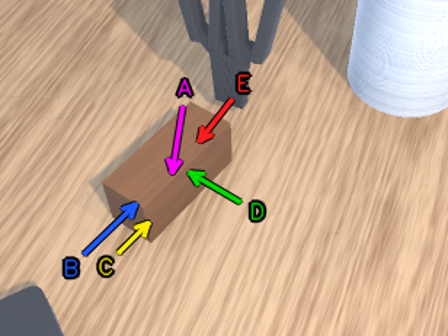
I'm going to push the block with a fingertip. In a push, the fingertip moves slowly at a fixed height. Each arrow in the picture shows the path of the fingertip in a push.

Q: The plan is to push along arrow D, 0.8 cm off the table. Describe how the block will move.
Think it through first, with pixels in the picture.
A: The push goes from [239, 201] to [190, 173].
In the picture, it goes mostly left.
The center of mass is at [171, 170]. Projected to the push's height, it's at [173, 180].
The push's line passes above the center of mass.
Pushing left, above the center of mass, turns it counterclockwise.
Answer: It slides, and turns counterclockwise by about 30° (seen from above).
